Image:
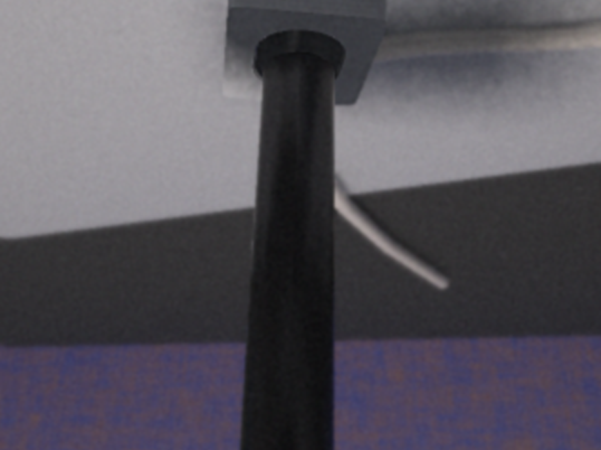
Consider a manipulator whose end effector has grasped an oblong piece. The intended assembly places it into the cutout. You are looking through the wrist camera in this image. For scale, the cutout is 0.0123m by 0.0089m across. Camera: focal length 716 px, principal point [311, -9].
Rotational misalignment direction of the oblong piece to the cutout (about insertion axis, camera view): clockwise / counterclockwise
counterclockwise
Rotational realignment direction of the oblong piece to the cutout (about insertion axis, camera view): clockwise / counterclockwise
clockwise
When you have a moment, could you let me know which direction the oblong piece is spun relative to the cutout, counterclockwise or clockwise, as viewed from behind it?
Counterclockwise
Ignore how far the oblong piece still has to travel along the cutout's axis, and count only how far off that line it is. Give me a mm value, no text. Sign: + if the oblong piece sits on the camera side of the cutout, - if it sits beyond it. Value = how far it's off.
-1
